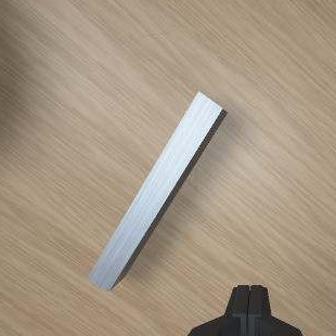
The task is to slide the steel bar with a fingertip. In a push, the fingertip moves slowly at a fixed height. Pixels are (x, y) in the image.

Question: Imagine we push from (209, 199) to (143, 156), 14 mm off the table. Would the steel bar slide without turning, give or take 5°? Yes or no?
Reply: No

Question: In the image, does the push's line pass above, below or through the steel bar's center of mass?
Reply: Above it

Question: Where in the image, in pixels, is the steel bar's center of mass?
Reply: (156, 196)

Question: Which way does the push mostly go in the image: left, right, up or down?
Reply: left
